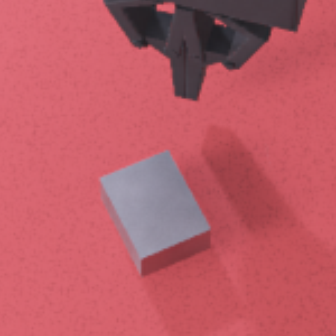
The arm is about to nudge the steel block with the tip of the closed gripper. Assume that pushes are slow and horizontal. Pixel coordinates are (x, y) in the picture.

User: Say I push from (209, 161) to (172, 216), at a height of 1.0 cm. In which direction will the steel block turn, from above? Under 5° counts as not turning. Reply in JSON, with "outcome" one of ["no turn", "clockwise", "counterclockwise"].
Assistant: {"outcome": "clockwise"}
